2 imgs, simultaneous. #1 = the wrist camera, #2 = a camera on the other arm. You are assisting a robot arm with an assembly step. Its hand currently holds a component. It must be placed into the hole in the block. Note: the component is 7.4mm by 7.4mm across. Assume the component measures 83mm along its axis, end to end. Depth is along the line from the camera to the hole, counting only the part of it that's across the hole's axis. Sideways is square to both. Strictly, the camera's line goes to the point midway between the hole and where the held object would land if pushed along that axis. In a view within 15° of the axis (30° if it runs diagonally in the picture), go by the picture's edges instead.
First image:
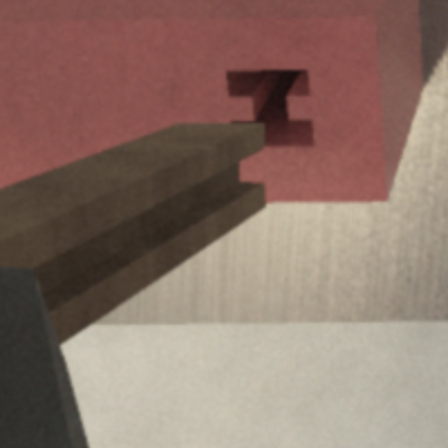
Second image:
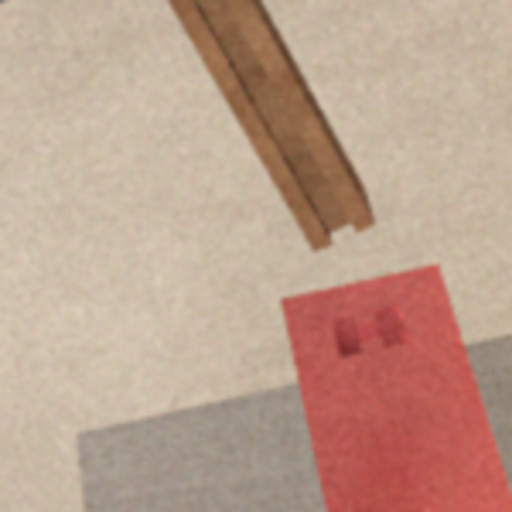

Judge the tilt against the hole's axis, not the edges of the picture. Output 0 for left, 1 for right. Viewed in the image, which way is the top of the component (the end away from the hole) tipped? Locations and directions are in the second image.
0
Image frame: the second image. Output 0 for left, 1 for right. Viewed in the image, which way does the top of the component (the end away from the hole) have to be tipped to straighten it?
1
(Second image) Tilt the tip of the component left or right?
Left
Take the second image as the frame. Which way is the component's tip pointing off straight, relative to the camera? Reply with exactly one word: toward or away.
away
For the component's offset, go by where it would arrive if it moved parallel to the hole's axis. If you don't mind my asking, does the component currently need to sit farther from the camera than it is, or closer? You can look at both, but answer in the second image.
farther
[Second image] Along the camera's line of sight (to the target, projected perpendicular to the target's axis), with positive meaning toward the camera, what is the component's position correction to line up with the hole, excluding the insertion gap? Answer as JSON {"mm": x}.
{"mm": -1}
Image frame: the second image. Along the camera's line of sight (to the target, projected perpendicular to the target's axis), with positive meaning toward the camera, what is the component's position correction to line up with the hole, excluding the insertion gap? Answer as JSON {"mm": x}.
{"mm": -1}
